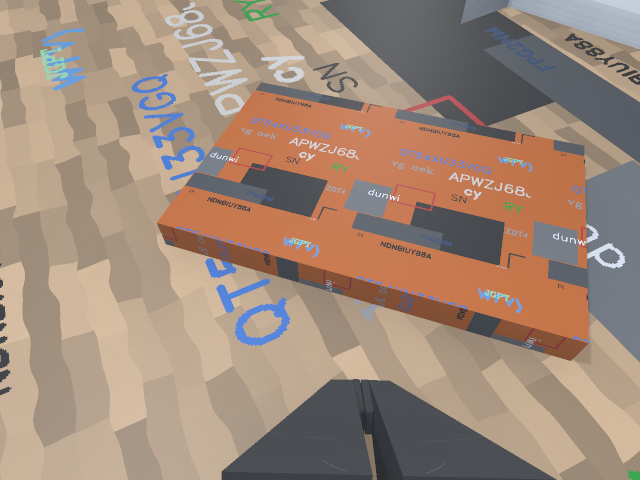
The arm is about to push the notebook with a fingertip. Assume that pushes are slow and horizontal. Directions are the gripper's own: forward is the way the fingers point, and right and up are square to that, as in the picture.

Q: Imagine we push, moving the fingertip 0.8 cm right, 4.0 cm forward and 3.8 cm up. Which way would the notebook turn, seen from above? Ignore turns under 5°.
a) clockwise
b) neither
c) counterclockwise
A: b

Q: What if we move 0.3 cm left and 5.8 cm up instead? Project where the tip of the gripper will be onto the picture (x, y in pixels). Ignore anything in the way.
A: (354, 193)
